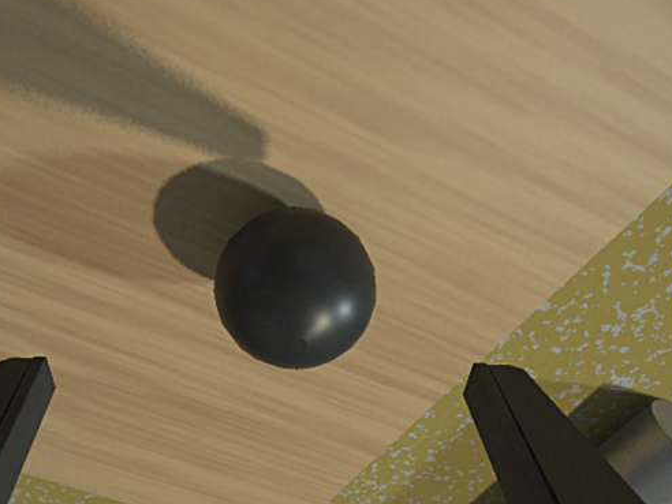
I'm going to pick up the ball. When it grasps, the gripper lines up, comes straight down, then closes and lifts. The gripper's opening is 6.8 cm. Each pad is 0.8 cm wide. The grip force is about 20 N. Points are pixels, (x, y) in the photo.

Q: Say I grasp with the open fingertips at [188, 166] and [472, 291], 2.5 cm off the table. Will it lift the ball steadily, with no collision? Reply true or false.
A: false
